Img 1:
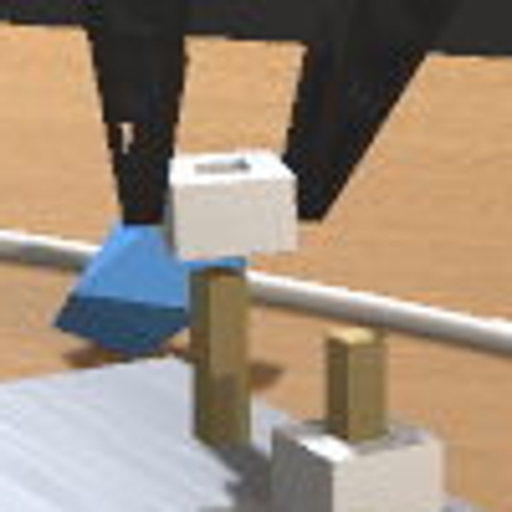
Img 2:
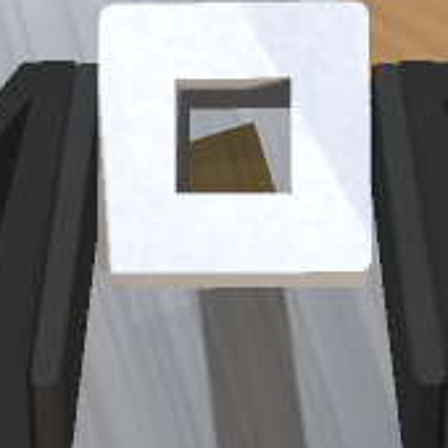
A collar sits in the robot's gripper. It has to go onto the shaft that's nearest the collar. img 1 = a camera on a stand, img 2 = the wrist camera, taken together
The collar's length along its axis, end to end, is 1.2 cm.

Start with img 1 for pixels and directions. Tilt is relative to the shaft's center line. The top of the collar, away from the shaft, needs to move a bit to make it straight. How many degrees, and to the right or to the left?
2° to the right
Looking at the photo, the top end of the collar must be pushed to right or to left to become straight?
right
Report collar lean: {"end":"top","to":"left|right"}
{"end":"top","to":"left"}
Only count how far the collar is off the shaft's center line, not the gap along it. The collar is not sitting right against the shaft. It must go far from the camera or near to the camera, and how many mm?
Near to the camera, by 0.6 mm.
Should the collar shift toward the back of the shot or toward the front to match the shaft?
Toward the front
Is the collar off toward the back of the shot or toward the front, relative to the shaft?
Toward the back
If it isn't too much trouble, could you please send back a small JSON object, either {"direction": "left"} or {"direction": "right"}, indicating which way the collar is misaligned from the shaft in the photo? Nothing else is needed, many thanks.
{"direction": "right"}
